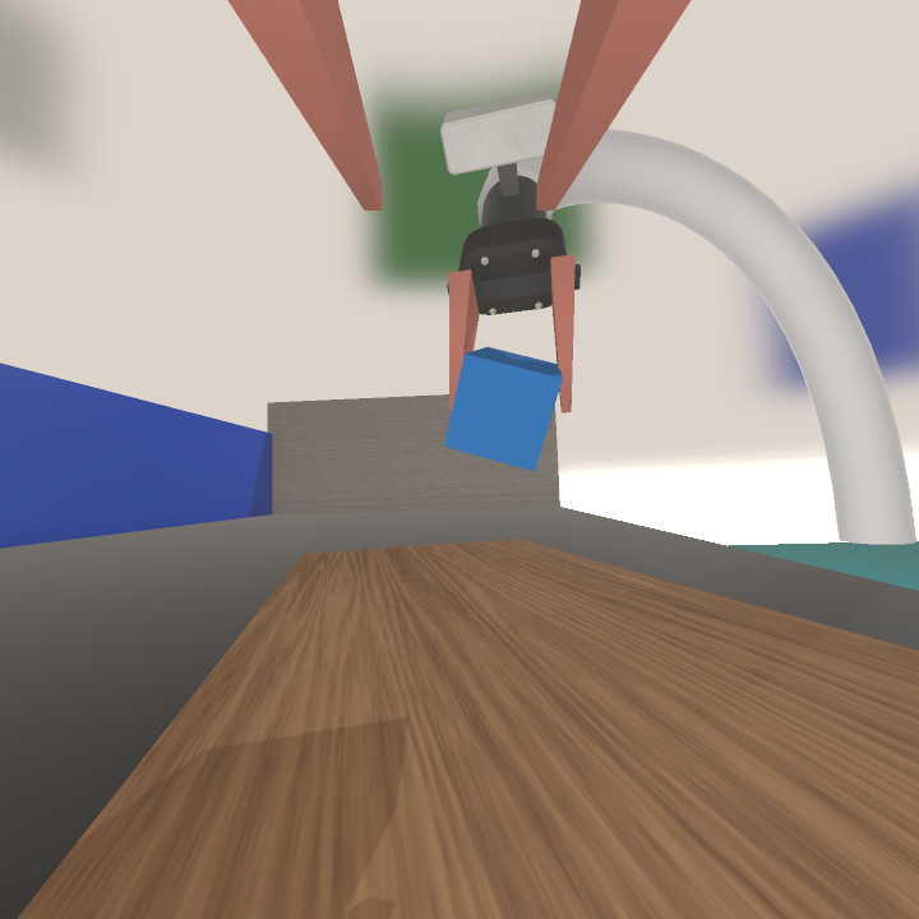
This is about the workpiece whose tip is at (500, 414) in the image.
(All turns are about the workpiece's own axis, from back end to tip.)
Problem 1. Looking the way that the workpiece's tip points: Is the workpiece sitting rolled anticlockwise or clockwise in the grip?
Anticlockwise
